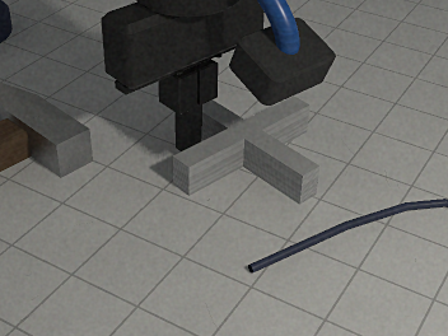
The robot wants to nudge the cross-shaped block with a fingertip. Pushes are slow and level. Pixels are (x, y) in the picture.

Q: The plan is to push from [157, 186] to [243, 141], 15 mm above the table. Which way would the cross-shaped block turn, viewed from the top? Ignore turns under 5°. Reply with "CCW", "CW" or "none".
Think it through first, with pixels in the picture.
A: In the picture, it goes mostly right.
The center of mass is at [244, 143].
The push's line passes through the center of mass.
Pushing right, through the center of mass, slides it with almost no turn.
Answer: none
